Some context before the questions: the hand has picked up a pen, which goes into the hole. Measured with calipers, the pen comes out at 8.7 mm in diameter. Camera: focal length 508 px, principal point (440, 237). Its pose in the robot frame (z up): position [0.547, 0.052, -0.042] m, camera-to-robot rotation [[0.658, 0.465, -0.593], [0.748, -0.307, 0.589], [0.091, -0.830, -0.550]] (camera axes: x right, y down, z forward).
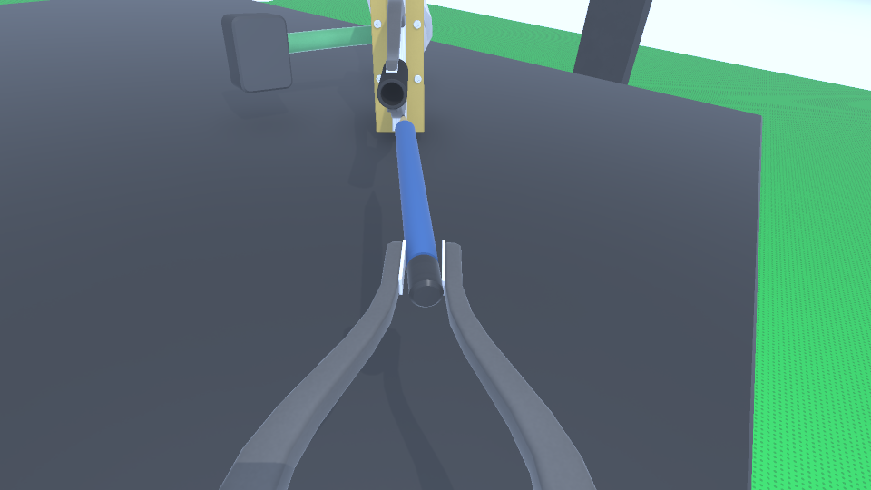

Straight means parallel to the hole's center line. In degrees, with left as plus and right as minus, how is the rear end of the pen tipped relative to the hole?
-4°

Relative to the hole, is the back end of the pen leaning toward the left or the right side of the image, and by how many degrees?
Toward the right side, 4 degrees

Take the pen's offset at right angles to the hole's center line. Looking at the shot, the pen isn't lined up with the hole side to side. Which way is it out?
Right

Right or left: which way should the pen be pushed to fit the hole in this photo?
It should be pushed to the left.

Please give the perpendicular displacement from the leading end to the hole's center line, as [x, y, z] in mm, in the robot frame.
[-3.9, -3.8, 9.2]

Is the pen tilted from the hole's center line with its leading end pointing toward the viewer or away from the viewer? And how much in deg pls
Toward, 3°

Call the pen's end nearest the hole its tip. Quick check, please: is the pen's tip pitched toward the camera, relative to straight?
Yes

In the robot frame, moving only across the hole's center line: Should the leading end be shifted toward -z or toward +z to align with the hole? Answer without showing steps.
+z

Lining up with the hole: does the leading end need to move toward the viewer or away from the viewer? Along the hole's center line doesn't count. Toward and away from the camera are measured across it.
Toward

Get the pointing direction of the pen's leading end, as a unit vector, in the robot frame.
[-0.82, 0.58, -0.01]
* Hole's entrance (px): (392, 94)
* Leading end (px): (403, 115)
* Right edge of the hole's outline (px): (403, 96)
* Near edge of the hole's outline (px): (393, 83)
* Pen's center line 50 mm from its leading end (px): (408, 161)
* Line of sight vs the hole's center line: 14°
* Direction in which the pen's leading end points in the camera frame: [-0.11, -0.55, 0.83]
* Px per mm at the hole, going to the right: 2.2

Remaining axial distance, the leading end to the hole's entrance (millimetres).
Hard to tell from nearly end-on: about 0 to 13 mm. A side view would settle it.
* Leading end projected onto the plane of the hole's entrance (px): (403, 115)
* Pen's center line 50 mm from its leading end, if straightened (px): (400, 154)
